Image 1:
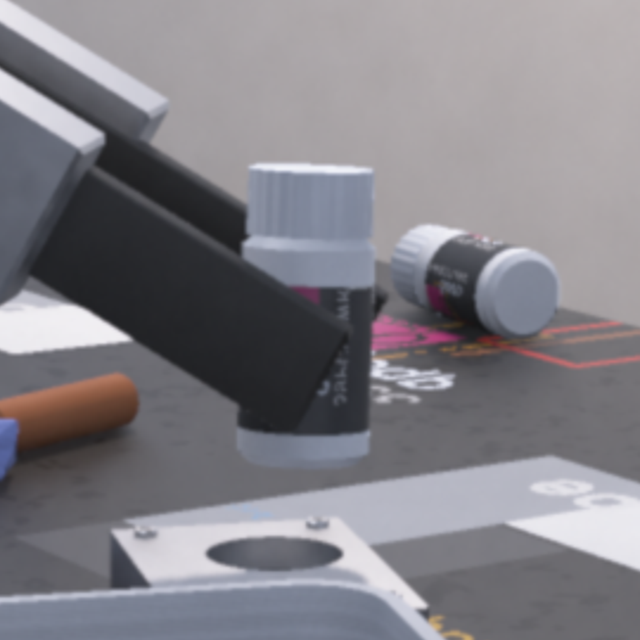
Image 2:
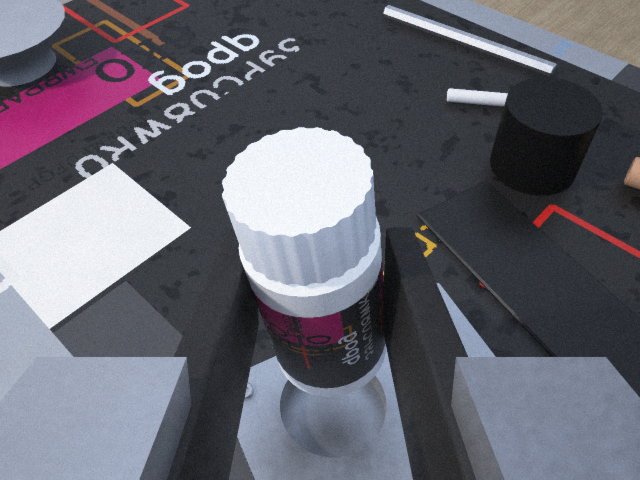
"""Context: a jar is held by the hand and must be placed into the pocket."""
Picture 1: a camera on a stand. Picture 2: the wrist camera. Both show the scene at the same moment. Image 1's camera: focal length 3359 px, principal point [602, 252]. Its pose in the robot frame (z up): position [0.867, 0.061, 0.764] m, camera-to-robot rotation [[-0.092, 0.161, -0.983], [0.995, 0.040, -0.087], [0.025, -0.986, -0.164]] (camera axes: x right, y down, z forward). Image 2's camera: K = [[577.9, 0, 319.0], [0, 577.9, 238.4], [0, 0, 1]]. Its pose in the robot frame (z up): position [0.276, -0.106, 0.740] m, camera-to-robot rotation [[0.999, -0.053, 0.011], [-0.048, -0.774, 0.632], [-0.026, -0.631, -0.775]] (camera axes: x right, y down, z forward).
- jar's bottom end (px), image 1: [302, 460]
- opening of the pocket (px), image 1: [274, 553]
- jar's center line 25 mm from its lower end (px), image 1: [306, 323]
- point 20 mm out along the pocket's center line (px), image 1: [275, 446]
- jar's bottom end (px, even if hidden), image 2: [331, 349]
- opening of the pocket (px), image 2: [333, 403]
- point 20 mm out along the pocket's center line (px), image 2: [332, 364]
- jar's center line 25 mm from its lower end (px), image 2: [318, 284]
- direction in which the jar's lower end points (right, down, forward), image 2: [0.12, 0.63, 0.77]
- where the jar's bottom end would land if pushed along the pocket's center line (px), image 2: [332, 383]
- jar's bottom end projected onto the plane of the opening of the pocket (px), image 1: [301, 554]
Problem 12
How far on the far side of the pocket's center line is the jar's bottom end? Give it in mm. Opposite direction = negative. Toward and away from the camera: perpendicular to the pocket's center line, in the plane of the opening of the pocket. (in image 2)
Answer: 5.0
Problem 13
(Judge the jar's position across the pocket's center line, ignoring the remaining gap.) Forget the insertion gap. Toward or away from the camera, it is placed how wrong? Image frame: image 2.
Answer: Too far away from the camera
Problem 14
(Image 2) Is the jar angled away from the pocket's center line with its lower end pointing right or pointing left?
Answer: right
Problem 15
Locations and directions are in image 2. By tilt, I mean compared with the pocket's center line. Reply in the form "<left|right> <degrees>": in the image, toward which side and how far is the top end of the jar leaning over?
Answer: left 5.2
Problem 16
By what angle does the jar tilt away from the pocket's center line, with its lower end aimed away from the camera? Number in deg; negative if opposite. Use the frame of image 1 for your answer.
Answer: -5.0
